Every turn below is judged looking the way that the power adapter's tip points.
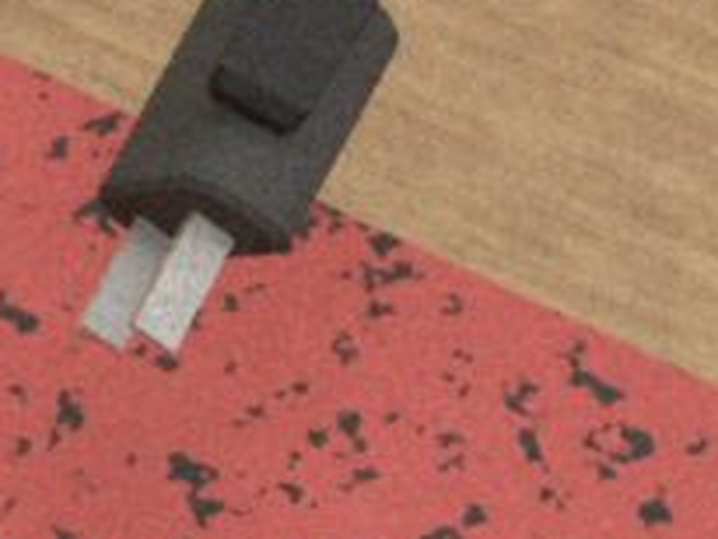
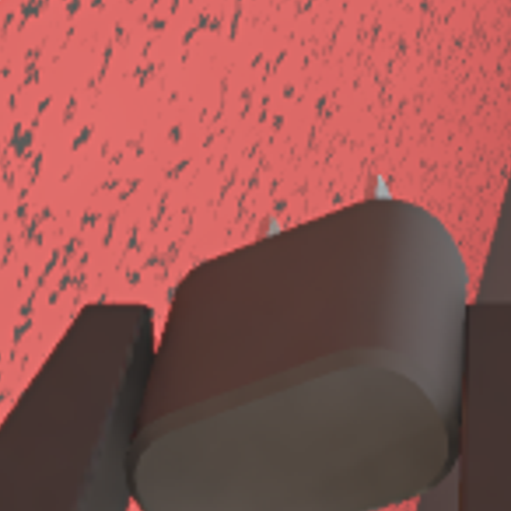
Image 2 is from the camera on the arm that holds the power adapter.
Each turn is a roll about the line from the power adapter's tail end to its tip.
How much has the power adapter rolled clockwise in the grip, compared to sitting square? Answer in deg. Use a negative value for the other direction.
-23

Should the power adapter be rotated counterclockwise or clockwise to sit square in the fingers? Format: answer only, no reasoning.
clockwise
